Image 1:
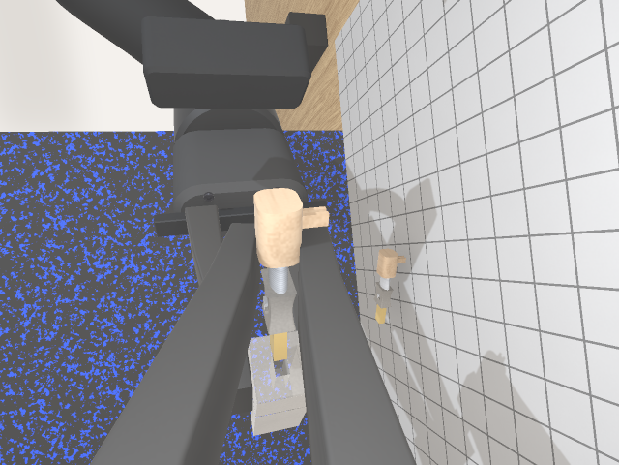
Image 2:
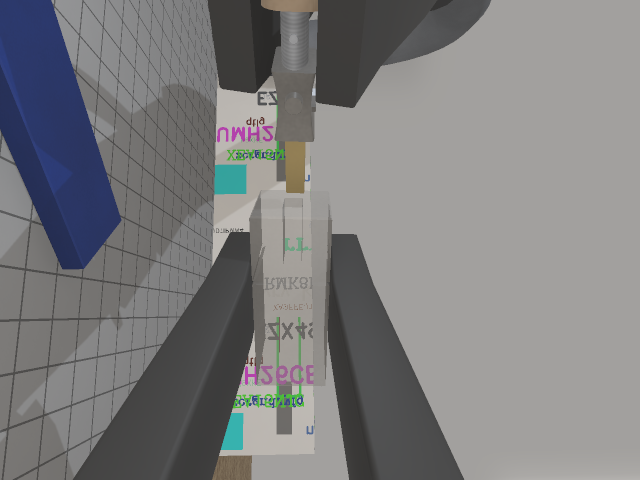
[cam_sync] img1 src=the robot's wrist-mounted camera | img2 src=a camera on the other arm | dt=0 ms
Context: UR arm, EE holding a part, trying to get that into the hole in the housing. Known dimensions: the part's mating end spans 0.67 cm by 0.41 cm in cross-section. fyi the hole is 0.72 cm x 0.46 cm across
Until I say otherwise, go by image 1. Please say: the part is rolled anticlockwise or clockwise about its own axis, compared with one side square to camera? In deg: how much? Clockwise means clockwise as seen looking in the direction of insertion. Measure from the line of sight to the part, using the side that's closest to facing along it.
11° anticlockwise

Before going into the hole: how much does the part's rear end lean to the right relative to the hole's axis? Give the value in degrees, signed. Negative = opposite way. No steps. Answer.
-8

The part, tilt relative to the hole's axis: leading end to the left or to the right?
right

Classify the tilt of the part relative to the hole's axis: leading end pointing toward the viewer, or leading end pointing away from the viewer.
toward

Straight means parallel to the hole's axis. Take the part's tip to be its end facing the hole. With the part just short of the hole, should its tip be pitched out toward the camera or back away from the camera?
Back away from the camera

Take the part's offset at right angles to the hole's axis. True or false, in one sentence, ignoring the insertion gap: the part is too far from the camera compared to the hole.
True, it is too far from the camera.

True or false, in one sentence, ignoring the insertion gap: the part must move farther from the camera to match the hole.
False, it must not move farther from the camera.

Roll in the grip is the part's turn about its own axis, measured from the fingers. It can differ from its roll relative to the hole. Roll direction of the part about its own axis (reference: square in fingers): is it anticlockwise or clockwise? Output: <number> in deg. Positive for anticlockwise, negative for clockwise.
14
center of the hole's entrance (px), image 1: [280, 364]
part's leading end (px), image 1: [278, 352]
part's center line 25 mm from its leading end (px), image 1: [278, 291]
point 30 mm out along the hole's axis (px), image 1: [289, 325]
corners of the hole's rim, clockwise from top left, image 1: [271, 354], [285, 352], [290, 374], [275, 376]
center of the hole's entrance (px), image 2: [293, 202]
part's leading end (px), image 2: [295, 184]
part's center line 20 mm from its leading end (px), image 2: [295, 104]
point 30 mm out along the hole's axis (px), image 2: [293, 70]
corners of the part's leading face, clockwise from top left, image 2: [287, 176], [305, 176], [304, 193], [286, 193]
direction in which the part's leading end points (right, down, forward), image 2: [-0.04, 0.72, 0.70]
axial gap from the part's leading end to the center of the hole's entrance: 5.1 mm
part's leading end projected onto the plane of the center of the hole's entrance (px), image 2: [295, 205]
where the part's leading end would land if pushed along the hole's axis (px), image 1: [277, 358]

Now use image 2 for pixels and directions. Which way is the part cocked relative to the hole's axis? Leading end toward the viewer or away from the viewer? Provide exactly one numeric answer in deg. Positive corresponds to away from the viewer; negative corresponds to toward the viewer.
20

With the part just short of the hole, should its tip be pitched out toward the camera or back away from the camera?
Out toward the camera

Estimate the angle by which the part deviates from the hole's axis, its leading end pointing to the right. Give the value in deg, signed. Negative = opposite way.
0

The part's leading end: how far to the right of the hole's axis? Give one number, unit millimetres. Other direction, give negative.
0.7
